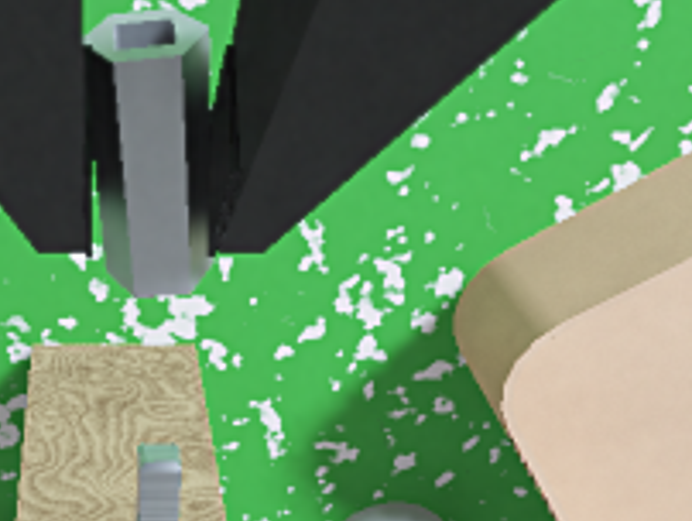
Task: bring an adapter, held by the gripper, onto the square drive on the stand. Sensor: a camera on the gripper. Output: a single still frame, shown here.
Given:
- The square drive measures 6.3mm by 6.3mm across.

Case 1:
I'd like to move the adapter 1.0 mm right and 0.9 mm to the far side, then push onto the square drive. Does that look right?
No. Swing the adapter's tail end 5° right and 10° to the far side, pivoting on its leading end. Then make that move, and slide it straight on.
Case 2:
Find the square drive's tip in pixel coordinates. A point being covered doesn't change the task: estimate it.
[159, 452]
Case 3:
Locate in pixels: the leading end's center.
[160, 269]
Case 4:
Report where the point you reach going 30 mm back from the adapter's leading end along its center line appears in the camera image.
[145, 51]
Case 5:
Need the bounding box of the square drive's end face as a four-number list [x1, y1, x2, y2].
[141, 441, 178, 463]
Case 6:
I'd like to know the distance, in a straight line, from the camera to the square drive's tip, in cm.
14.6 cm
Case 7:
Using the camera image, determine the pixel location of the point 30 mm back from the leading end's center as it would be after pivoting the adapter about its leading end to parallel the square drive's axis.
[168, 34]
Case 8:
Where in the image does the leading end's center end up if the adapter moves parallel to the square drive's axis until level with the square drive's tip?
[153, 455]
